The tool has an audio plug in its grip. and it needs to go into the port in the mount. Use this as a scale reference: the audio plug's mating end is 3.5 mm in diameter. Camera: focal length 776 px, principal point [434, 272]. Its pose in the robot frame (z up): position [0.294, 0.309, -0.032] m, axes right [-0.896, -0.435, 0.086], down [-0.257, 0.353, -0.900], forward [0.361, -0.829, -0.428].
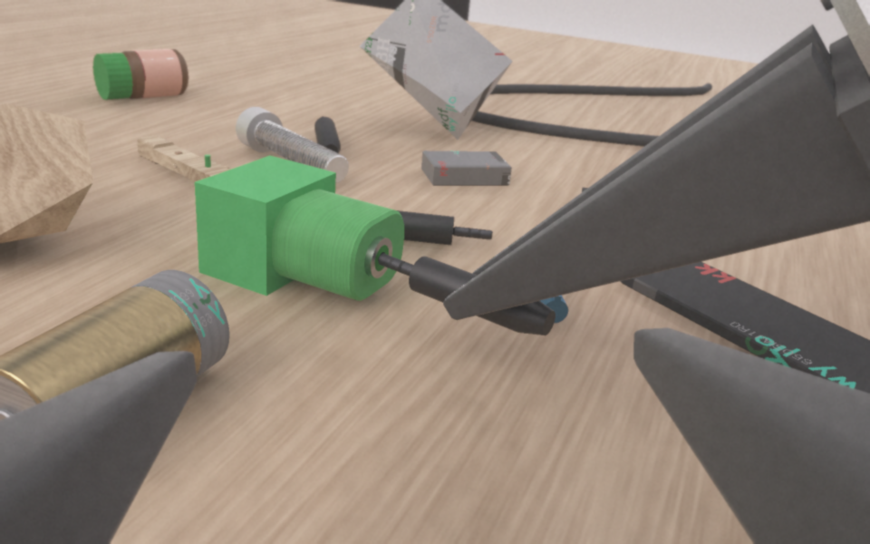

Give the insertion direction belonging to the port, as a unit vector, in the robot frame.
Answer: [1.00, -0.03, 0.00]
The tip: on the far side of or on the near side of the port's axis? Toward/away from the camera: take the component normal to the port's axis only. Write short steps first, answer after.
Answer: Tip at [380, 258], port at [381, 258]
Gap along the axis ≈ 0.3 mm
Pushed straight in, it lands at [379, 258]
Its miss has a component of 1.9 px to the near side
Scale that way ≈ 1.56 px/mm
Offset = 1.9 / 1.56 = 1.2 mm
Answer: near side
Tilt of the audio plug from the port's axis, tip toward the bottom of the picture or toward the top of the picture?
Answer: up
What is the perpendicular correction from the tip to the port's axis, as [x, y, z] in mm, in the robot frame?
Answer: [0.0, -1.2, -0.4]
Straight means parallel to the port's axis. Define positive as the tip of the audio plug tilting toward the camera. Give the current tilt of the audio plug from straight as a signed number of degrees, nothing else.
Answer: -7
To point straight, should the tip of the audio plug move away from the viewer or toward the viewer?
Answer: toward
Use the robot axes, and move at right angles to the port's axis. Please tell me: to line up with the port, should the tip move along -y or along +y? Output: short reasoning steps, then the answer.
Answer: Move toward the bottom of the picture ≈ -0.2 mm, along [0.01, 0.47, -0.88]
Move to the far side ≈ 1.2 mm, along [-0.02, -0.88, -0.47]
y: -0.2 × 0.47 + 1.2 × -0.88 = -1.2 mm
Answer: -y
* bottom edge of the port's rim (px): [379, 264]
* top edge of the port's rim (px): [383, 251]
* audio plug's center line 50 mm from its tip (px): [533, 317]
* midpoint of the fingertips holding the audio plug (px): [462, 296]
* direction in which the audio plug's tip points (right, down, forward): [-0.81, -0.31, 0.49]
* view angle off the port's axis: 63°
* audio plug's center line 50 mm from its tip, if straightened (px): [543, 308]
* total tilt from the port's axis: 8°
